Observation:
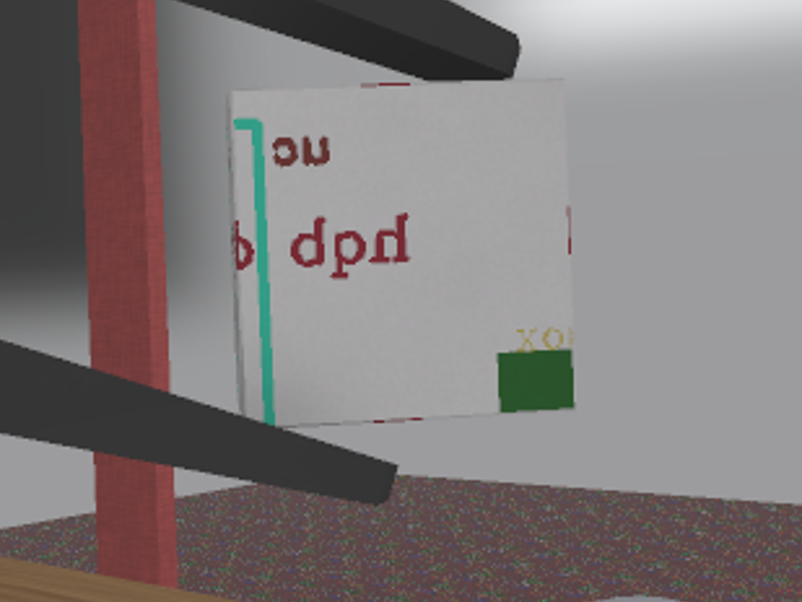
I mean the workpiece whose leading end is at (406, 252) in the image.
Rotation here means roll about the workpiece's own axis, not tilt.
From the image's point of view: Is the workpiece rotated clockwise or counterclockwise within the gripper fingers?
counterclockwise

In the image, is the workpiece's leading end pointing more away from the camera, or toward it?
toward

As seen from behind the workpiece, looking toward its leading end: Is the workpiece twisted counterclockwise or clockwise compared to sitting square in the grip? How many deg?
21 degrees clockwise

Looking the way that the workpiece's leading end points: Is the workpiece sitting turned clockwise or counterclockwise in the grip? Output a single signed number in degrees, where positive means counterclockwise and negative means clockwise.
-21
